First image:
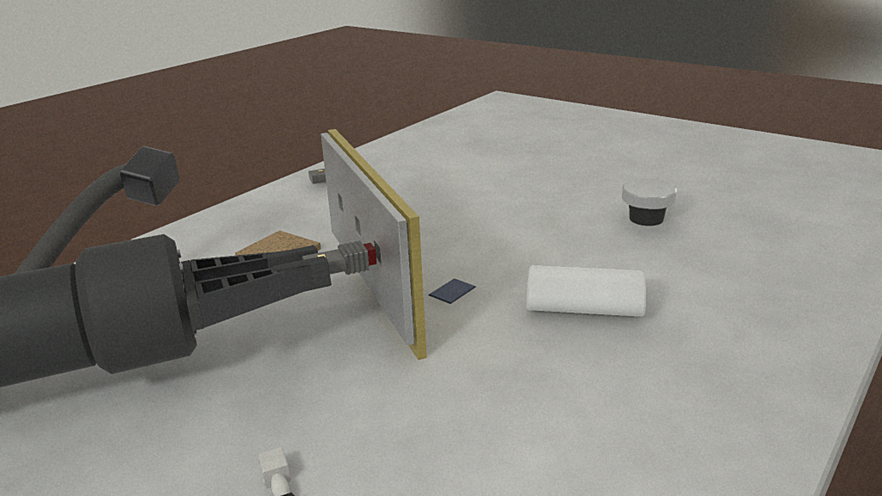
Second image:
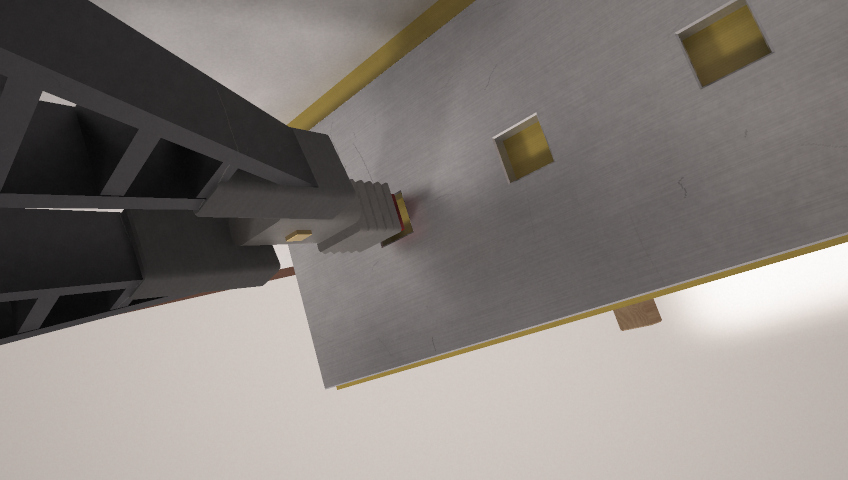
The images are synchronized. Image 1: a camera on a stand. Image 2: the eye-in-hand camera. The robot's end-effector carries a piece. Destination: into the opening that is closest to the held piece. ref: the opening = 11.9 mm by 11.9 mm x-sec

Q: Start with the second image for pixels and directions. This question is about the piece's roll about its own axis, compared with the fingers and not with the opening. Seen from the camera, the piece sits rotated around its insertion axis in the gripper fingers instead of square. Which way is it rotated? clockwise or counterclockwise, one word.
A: clockwise

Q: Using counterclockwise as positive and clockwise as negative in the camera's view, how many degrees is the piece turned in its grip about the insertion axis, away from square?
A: -11°
